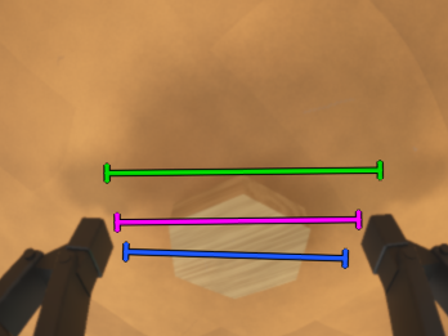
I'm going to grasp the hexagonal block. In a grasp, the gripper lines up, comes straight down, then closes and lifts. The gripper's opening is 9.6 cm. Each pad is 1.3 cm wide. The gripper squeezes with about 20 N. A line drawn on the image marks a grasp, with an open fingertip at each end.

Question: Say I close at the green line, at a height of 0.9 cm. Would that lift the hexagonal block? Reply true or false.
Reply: false
